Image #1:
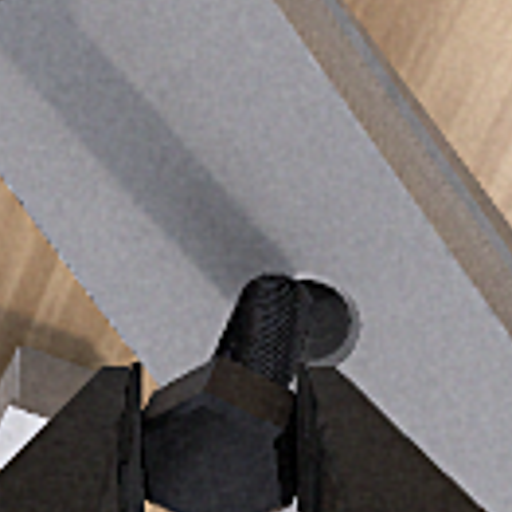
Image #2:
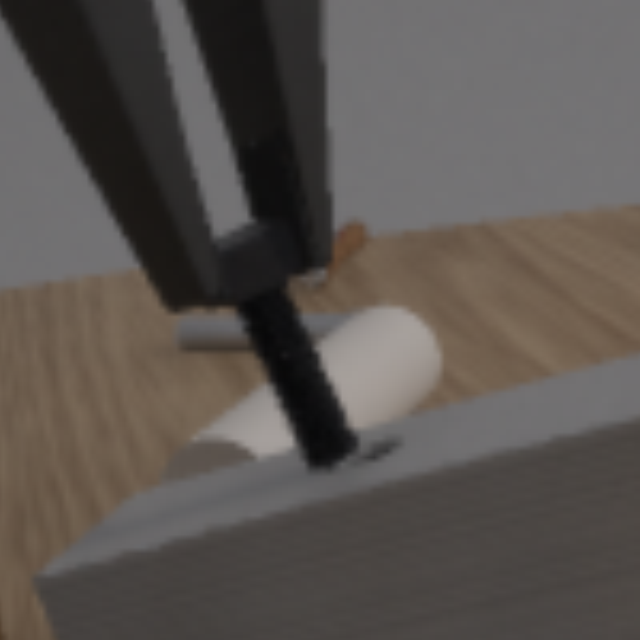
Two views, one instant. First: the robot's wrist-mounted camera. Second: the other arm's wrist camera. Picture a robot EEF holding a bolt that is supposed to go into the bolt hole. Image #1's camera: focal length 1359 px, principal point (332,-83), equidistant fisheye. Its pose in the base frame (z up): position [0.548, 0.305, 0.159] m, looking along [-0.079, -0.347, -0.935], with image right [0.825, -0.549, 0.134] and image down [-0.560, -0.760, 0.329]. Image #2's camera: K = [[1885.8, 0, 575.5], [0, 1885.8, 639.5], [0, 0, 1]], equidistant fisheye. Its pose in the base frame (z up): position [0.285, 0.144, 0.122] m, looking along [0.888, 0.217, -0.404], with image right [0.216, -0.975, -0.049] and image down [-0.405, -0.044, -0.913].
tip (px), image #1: (277,306)
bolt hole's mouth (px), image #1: (305,324)
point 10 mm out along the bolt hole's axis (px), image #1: (301,365)
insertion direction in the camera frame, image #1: [0.02, -0.11, 0.99]
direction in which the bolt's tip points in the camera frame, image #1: [0.13, -0.15, 0.98]
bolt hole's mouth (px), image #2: (363,454)
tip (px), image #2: (333,456)
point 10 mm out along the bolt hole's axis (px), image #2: (337,386)
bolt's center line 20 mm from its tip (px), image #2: (273,324)
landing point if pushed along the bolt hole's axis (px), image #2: (336,463)
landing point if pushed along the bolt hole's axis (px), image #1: (277,302)

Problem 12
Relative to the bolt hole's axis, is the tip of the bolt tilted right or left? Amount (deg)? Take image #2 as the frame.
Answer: 4 deg right

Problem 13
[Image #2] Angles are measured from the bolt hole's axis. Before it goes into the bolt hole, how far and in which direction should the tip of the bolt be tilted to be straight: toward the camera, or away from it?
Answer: 5° toward the camera

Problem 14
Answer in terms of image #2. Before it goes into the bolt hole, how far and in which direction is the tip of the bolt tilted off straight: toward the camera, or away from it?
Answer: 5° away from the camera

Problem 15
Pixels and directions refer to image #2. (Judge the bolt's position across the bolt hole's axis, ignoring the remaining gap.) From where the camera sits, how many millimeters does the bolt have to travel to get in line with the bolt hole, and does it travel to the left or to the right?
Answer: 3.8 mm, to the right

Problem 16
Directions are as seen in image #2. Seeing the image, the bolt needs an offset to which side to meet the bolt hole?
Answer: The right
